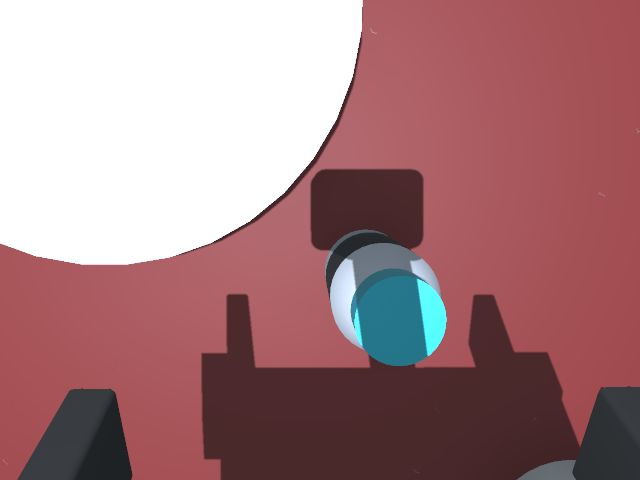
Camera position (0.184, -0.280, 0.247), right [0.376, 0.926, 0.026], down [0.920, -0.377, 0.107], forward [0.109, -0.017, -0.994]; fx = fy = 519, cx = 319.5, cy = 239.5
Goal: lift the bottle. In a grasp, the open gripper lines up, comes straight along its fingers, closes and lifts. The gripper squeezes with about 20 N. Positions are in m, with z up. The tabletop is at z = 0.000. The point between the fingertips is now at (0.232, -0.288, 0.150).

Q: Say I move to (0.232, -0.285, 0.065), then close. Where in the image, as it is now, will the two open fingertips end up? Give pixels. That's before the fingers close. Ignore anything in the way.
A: (219, 312) and (466, 312)

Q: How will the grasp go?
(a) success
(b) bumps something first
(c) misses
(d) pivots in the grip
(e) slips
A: a

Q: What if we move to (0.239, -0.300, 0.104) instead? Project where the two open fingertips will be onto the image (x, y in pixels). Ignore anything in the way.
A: (157, 391) and (467, 390)
